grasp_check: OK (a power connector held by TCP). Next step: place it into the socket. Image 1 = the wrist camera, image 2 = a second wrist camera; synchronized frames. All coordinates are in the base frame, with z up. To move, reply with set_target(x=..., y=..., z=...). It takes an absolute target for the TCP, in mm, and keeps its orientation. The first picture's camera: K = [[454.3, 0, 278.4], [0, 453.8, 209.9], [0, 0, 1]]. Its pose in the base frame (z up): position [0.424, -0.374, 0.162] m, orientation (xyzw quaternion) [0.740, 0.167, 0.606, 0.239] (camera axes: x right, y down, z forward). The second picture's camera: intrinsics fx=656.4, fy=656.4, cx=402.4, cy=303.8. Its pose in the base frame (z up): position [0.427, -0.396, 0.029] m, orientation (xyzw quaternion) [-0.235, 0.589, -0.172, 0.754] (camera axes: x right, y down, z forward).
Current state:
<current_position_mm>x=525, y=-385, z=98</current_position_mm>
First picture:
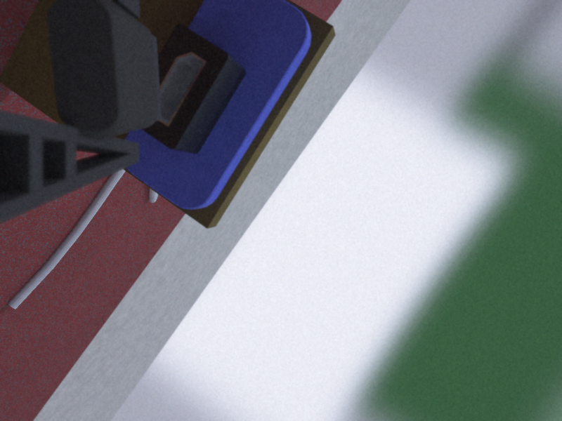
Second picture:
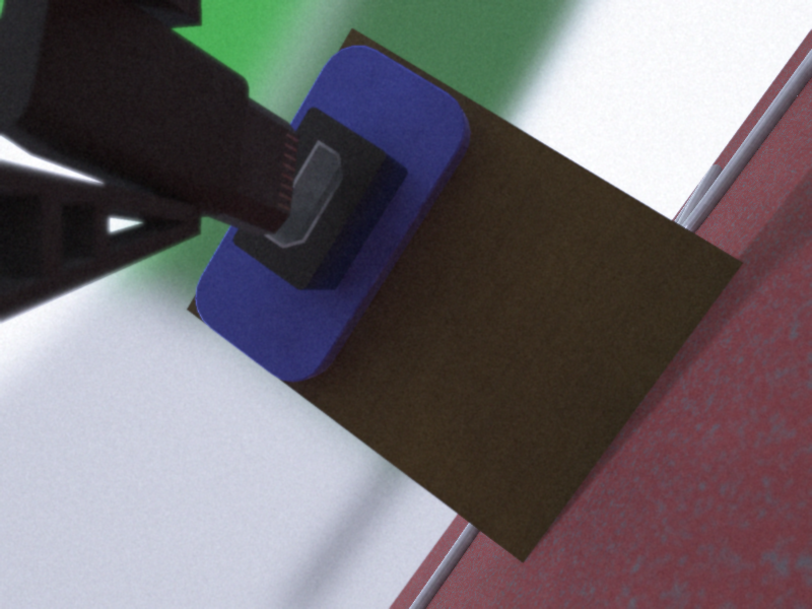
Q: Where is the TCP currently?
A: x=525, y=-385, z=98

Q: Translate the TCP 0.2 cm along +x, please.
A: set_target(x=527, y=-385, z=98)

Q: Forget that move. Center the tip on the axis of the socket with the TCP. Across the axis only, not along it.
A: set_target(x=525, y=-383, z=98)
